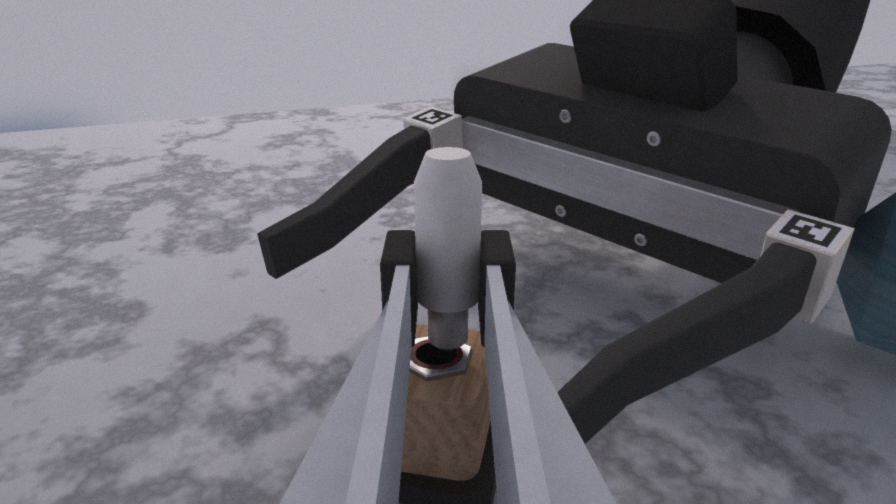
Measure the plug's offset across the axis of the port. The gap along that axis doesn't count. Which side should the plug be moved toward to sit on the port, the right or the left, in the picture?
left

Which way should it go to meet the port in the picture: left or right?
Left

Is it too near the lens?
No

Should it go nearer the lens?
Yes
